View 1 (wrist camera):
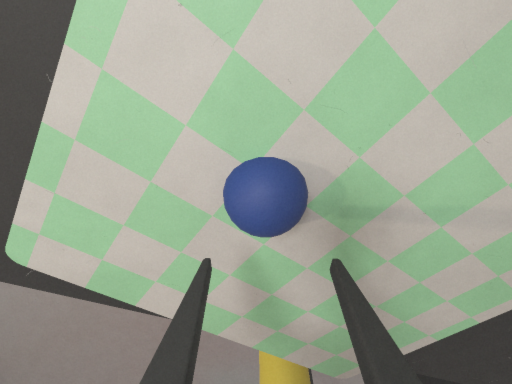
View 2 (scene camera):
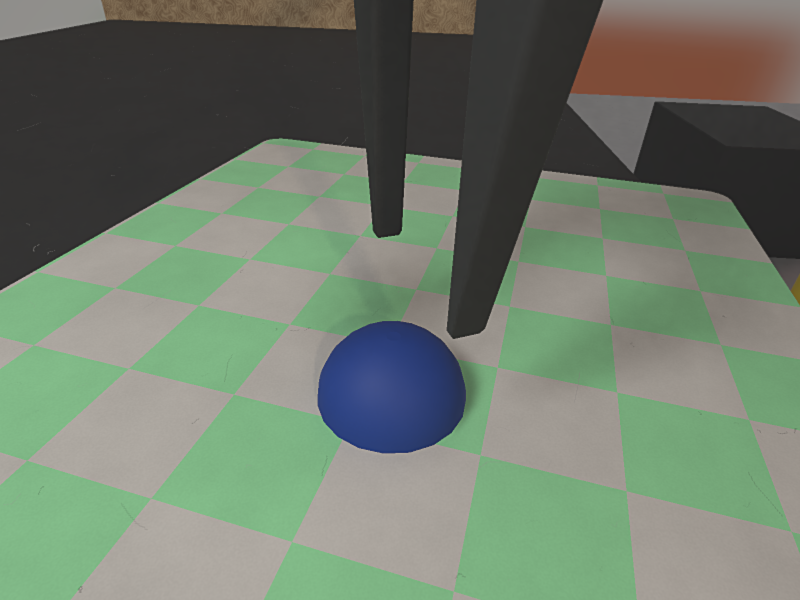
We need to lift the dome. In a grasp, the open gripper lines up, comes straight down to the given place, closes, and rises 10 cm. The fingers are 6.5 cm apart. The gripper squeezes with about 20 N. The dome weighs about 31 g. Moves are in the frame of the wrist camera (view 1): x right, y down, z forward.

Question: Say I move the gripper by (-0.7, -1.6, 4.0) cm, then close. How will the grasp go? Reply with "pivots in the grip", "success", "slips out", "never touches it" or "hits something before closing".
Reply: slips out
